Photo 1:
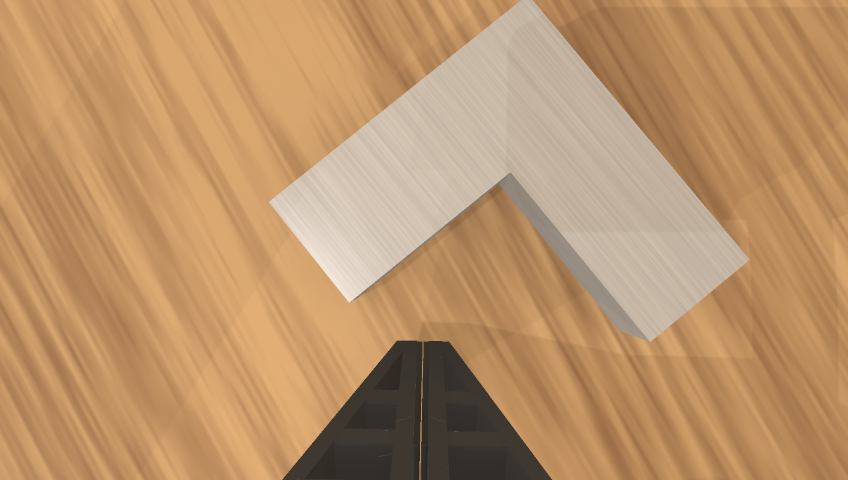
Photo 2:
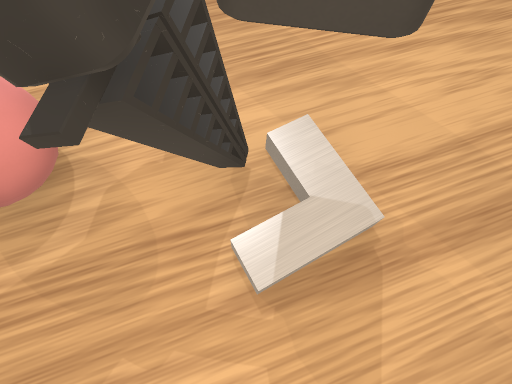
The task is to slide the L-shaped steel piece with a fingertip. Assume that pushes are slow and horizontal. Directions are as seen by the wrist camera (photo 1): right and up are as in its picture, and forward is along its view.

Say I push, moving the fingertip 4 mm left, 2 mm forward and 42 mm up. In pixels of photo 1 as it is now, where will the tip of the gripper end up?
[403, 178]

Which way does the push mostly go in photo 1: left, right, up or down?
up

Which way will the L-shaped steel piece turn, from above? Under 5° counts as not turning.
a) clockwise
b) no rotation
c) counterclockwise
a
